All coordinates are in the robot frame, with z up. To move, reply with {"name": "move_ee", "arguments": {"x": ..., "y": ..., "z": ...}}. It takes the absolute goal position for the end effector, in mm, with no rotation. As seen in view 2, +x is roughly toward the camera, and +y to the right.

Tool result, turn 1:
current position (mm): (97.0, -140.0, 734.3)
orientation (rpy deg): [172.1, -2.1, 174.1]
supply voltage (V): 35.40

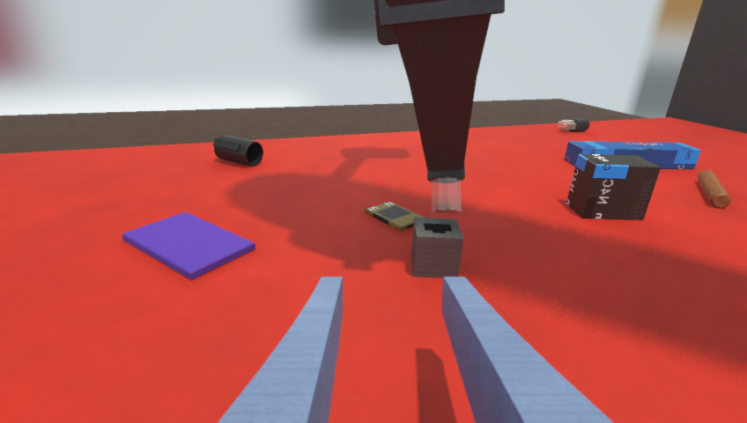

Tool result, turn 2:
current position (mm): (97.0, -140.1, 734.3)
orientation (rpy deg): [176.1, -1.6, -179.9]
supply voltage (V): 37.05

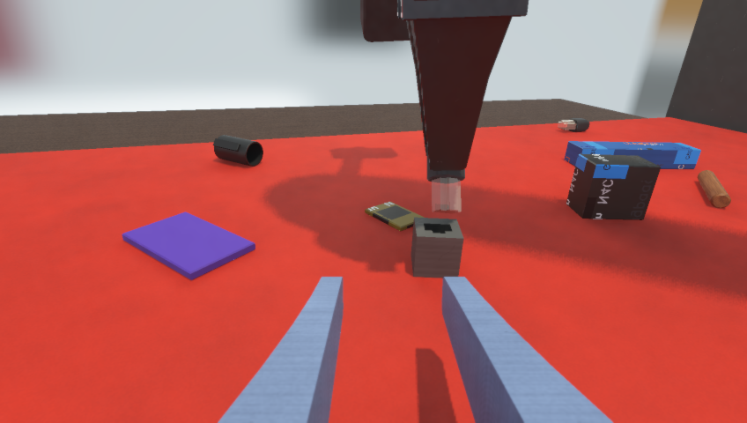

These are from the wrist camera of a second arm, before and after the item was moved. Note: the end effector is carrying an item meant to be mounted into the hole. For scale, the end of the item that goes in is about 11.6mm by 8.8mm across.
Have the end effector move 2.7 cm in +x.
{"name": "move_ee", "arguments": {"x": 124.0, "y": -140.1, "z": 734.3}}

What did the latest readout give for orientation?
[176.1, -1.6, -179.9]

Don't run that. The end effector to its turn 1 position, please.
{"name": "move_ee", "arguments": {"x": 97.0, "y": -140.0, "z": 734.3}}

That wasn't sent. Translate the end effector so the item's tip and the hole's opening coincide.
{"name": "move_ee", "arguments": {"x": 104.5, "y": -144.6, "z": 729.9}}
